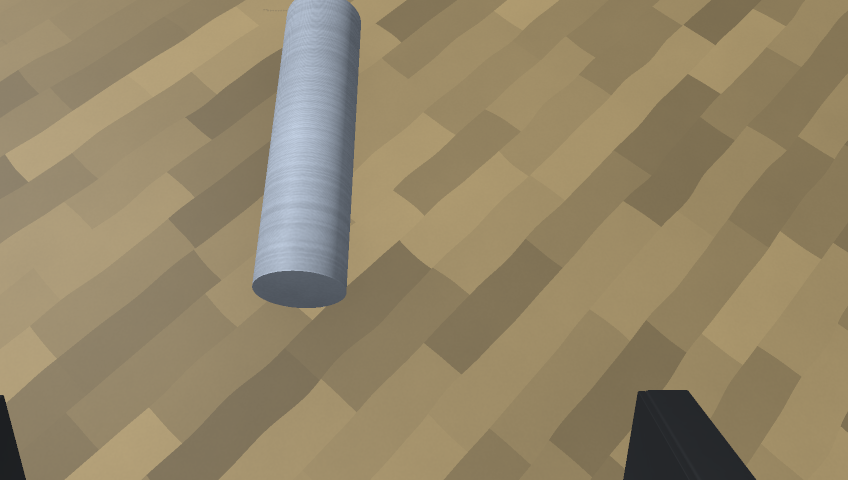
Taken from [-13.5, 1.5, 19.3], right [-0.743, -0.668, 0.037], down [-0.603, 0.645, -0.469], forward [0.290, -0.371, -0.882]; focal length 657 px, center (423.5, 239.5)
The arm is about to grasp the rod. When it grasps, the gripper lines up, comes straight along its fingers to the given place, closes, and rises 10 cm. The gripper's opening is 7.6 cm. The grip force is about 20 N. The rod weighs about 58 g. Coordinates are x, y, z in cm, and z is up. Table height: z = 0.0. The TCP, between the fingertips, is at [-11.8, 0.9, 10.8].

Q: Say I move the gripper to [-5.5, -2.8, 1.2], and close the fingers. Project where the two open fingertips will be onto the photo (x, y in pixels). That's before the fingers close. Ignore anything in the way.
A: [173, 269] and [427, 269]

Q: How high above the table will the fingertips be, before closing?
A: 1.2 cm

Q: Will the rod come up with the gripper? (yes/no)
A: yes
